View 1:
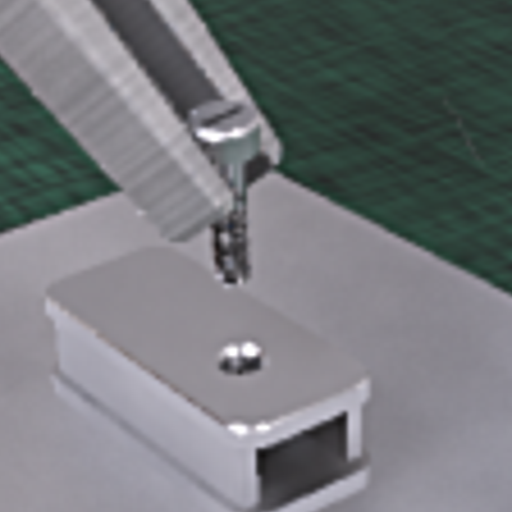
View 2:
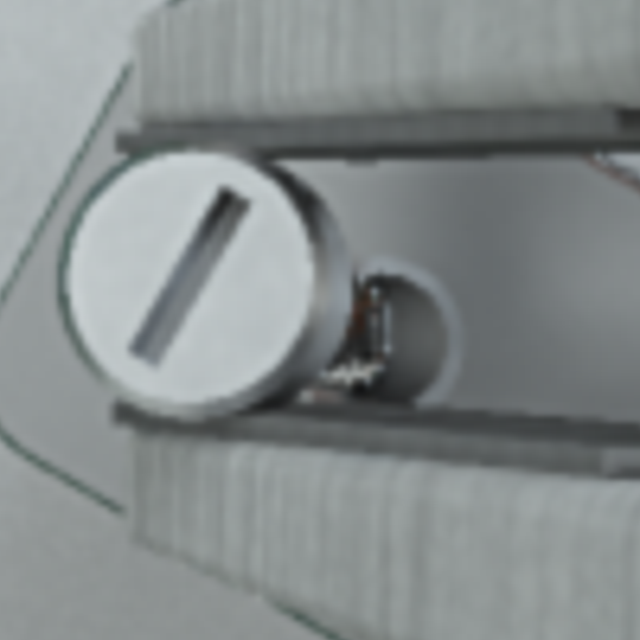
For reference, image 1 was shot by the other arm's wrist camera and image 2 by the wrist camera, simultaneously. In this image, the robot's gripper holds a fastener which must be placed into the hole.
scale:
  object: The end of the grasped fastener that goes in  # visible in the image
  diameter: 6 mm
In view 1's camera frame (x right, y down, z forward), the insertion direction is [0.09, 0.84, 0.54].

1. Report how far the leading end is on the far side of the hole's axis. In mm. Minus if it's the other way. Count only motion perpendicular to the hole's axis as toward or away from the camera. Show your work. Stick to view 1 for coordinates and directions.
Leading end at [232, 275], hole at [241, 359]
Gap along the axis ≈ 16.3 mm
Pushed straight in, it lands at [236, 361]
Its miss has a component of 1.8 px nearer to the camera
Scale that way ≈ 3.1 px/mm
Offset = 1.8 / 3.1 = 0.6 mm
Answer: -0.6
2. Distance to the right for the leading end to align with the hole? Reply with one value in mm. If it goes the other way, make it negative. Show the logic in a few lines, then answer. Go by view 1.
Leading end at [232, 275], hole at [241, 359]
Gap along the axis ≈ 16.3 mm
Pushed straight in, it lands at [236, 361]
Its miss has a component of 4.4 px to the left
Scale that way ≈ 6.02 px/mm
Offset = 4.4 / 6.02 = 0.7 mm
Answer: 0.7
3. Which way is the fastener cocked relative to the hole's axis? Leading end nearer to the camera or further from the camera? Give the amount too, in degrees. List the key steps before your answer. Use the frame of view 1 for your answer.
If it were straight, the fastener would be seen about 61° from end-on
It's seen about 56° from end-on
Its rear end leans 61 - 56 = 5° nearer to the camera, so its leading end points further from the camera
Answer: Further, 5°
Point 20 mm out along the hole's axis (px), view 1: [236, 253]
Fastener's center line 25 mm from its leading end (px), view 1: [224, 140]
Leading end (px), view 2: [333, 331]
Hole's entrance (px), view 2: [378, 342]
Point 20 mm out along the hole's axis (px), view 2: [311, 350]
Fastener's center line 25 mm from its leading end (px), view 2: [213, 286]
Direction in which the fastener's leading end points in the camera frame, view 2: [0.22, 0.10, 0.97]
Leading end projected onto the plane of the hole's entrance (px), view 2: [386, 325]
